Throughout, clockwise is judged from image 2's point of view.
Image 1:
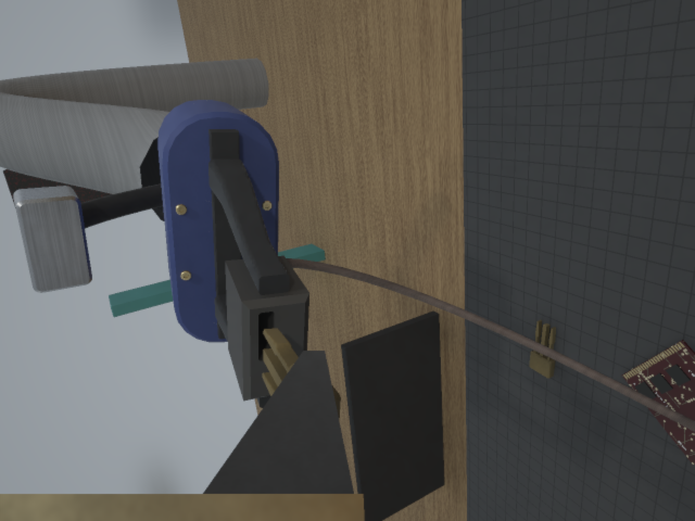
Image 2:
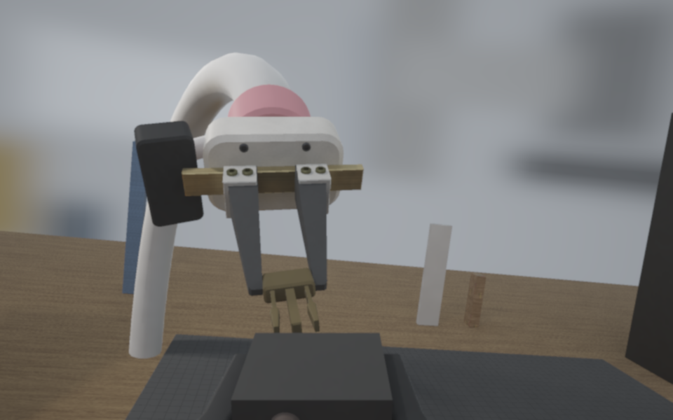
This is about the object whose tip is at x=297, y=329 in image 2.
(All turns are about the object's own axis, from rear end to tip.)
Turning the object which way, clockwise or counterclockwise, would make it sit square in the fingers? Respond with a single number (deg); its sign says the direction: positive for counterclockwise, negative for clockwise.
-4
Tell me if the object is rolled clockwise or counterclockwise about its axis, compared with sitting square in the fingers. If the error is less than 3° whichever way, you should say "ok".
counterclockwise
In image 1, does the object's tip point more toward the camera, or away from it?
away
